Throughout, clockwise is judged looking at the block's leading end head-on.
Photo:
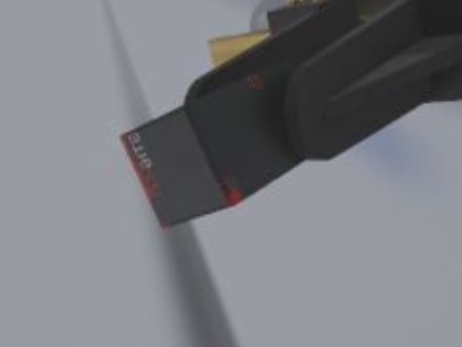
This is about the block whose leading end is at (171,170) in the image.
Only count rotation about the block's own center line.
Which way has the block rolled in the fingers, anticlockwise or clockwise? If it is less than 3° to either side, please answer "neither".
Anticlockwise
